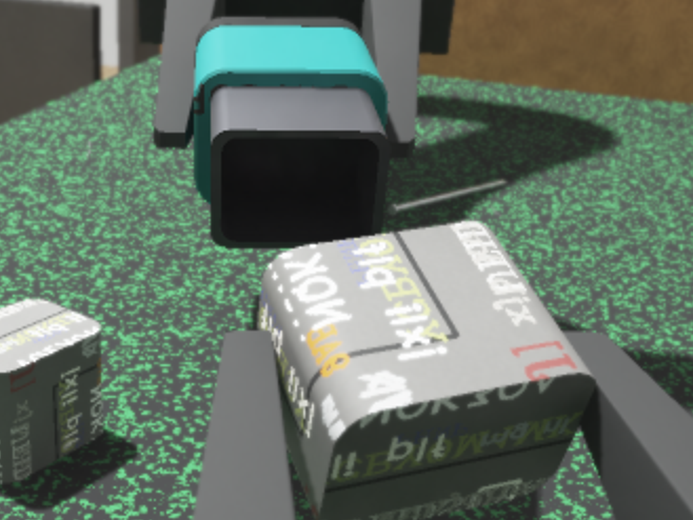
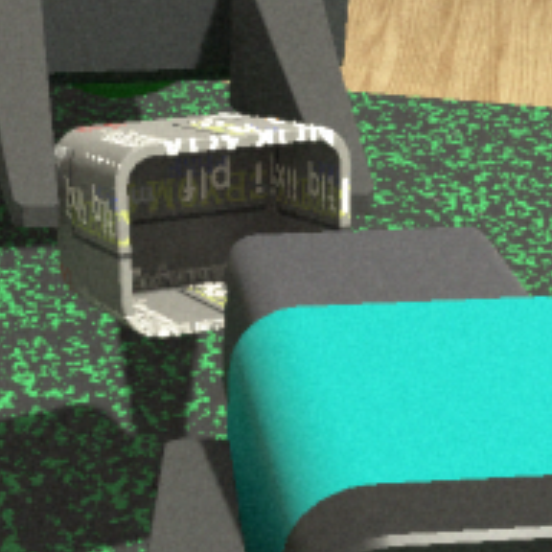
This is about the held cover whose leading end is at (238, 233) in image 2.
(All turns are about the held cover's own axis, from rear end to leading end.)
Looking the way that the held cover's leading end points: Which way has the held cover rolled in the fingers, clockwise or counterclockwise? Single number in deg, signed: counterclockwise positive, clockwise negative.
-2
